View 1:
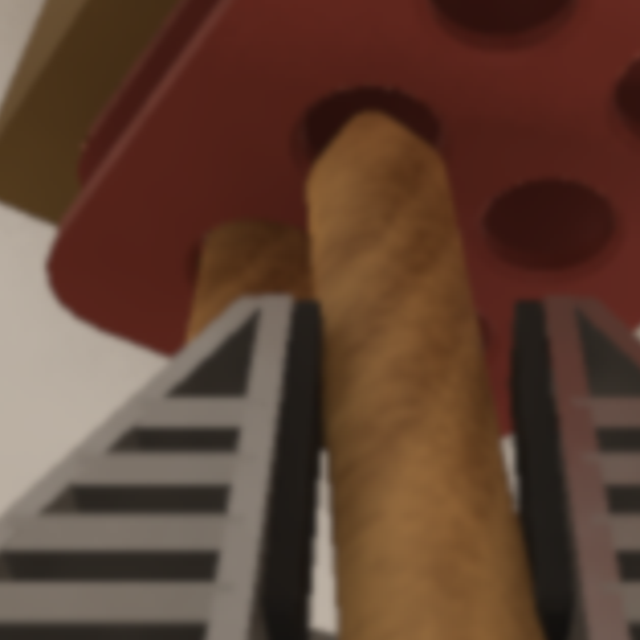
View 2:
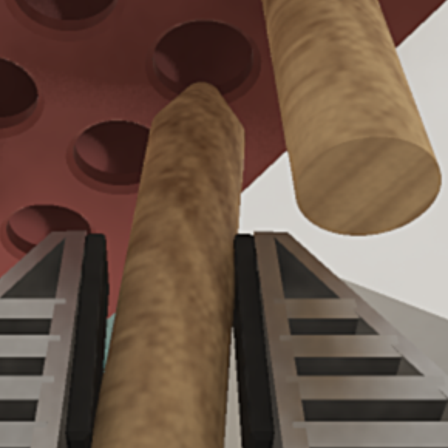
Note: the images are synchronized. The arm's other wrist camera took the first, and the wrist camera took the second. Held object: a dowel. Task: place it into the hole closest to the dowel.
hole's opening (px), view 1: [371, 147]
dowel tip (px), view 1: [370, 131]
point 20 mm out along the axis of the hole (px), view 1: [362, 318]
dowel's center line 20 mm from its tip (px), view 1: [392, 295]
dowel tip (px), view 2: [202, 94]
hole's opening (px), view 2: [203, 65]
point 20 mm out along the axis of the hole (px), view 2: [209, 176]
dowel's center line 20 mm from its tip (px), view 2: [187, 215]
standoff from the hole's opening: 1.7 mm
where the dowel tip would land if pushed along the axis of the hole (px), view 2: [202, 86]
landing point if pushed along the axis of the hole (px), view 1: [370, 118]

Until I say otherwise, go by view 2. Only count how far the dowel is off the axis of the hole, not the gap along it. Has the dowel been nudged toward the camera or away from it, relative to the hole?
Away from it

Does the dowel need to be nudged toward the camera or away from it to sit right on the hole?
Toward it

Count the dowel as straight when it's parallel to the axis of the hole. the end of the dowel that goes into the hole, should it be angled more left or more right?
left

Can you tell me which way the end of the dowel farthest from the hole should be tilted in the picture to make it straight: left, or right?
Right

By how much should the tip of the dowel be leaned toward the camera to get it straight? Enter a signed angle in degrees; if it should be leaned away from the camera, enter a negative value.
-3°

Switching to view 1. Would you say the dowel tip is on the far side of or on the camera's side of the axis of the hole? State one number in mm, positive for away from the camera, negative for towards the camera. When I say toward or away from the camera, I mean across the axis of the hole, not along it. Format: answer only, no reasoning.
-3.7
